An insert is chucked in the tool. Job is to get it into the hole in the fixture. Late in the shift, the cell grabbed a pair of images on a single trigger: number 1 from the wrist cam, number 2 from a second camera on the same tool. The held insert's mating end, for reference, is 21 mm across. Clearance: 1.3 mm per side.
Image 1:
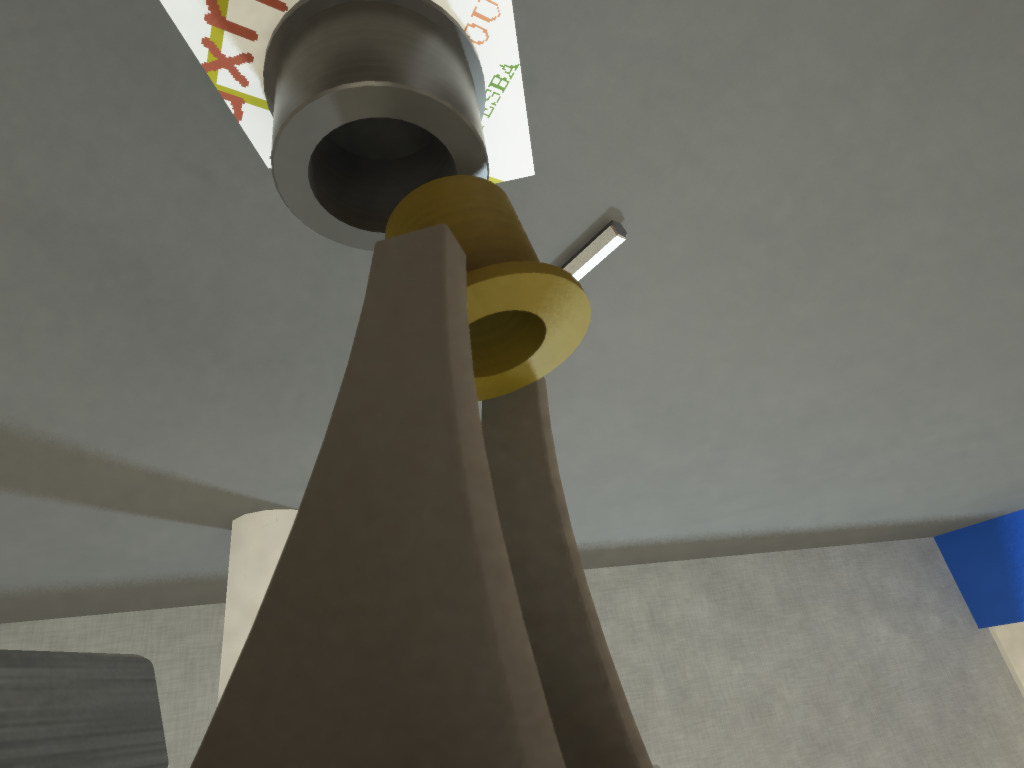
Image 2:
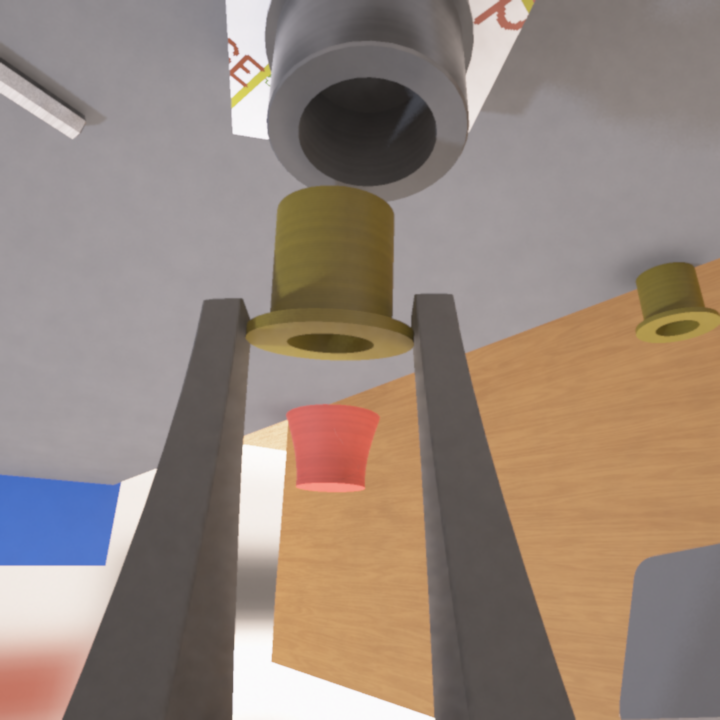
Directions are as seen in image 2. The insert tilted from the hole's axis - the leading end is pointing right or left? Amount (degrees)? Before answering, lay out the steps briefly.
Leading end at (336, 216)
20 mm back along its center line: (331, 324)
If it were straight, that would be at (331, 316)
The difference has a component of 0.8 px left
At about 5.96 px/mm, that's 0.8 / 5.96 = 0.1 mm
Its tail end leans asin(0.1 / 20) = 0° that way
Answer: 0°

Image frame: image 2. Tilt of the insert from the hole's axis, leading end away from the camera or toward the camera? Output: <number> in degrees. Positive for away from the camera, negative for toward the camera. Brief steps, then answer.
If it were straight, the insert would be seen about 52° from end-on
It's seen about 63° from end-on
Its tail end leans 63 - 52 = 11° away from the camera, so its leading end points toward the camera
Answer: -11

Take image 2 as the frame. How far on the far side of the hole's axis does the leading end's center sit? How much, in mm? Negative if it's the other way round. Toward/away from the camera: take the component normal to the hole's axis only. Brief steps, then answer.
Image 2: leading end at (336, 216), hole at (367, 138)
Image 1: leading end at (450, 230), hole at (384, 181)
Let g be the gap along the axis, d the offset away from image 2's camera, and s the offset to the right in image 2
s ≈ -5.1 mm
In image 2 it looks 12.9 mm out along the axis: 0.7 g + 0.71 d + 0.03 s = 12.9
In image 1 it looks 7.5 mm out along the axis: 0.67 g - 0.31 d - 0.68 s = 7.5
Solving: g = 10.0 mm, d = 8.6 mm
Answer: 8.6

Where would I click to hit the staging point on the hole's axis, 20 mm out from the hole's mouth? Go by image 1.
(391, 277)

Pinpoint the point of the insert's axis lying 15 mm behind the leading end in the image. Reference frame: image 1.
(478, 300)

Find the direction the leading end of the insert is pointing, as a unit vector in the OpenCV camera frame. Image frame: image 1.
[-0.32, -0.81, 0.50]

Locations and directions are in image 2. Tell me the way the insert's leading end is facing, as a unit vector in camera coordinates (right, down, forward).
[0.03, -0.98, 0.20]

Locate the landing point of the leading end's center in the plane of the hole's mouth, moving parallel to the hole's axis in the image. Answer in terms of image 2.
(338, 172)

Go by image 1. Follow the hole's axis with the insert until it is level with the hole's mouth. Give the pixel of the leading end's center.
(444, 186)

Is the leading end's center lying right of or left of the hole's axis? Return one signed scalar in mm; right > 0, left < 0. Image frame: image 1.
9.6

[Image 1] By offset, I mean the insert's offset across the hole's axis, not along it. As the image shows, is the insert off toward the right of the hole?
Yes
